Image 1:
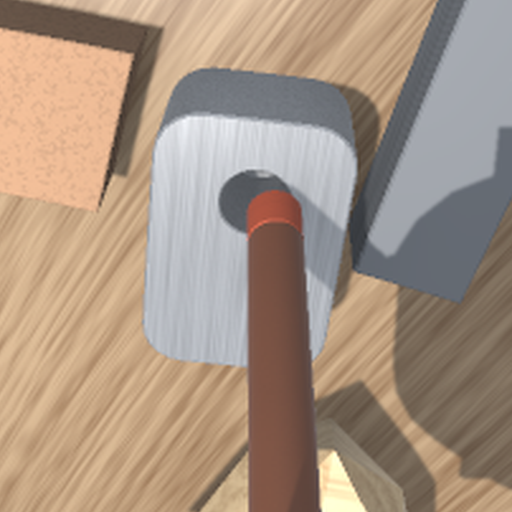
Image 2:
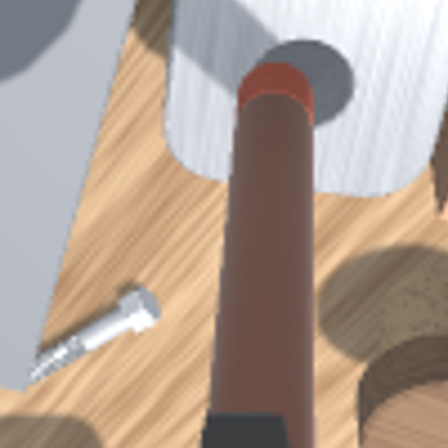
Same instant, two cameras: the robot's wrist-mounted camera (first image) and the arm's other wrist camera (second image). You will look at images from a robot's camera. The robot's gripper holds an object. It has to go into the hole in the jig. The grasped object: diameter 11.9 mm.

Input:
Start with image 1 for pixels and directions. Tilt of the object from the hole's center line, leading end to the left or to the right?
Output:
left
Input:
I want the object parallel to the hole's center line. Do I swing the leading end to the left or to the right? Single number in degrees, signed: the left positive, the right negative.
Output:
-3
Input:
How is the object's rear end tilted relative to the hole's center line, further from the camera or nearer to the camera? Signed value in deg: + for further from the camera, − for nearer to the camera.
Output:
10
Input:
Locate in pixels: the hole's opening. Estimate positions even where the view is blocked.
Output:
(255, 203)
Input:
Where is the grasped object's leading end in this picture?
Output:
(274, 209)
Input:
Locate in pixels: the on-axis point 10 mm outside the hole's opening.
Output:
(253, 223)
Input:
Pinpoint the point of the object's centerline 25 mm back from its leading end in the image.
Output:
(277, 281)
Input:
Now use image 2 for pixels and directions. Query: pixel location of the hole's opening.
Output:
(301, 86)
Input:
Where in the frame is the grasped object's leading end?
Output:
(275, 95)
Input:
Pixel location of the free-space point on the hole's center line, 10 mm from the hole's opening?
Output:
(303, 122)
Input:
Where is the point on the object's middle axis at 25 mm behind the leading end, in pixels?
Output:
(271, 166)
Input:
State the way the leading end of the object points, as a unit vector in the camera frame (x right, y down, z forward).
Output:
[0.04, -0.61, 0.79]
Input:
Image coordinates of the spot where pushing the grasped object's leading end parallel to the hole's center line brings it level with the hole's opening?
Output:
(274, 85)
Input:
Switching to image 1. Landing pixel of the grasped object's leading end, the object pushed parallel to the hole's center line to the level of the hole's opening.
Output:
(274, 204)
